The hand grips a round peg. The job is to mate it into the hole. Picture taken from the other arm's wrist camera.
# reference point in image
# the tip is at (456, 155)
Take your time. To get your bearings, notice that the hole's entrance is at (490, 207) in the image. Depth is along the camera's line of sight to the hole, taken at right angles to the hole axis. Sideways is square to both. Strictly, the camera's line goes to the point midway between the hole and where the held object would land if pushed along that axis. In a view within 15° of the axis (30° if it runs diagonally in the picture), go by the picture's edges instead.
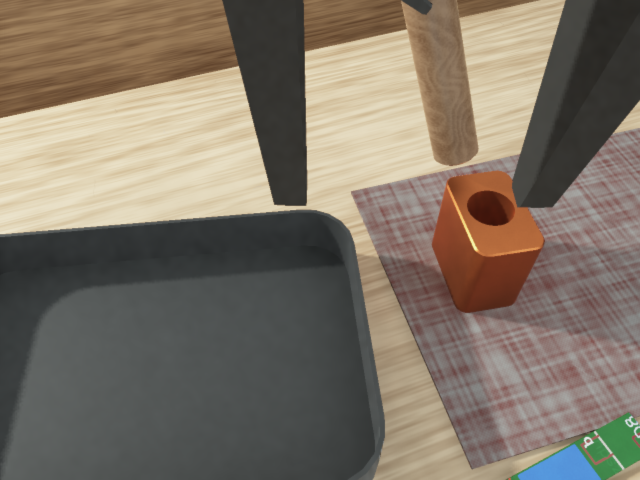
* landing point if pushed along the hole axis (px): (452, 170)
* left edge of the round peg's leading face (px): (437, 156)
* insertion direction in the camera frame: [0.01, 0.62, 0.79]
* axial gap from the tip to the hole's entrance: 12.9 mm
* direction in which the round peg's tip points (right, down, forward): [0.30, 0.75, 0.59]
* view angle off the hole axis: 44 degrees

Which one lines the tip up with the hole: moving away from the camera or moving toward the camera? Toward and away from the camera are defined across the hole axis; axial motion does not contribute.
toward

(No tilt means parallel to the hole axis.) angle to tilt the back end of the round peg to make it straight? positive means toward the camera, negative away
+7°

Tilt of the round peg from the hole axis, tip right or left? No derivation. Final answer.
right
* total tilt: 21 degrees
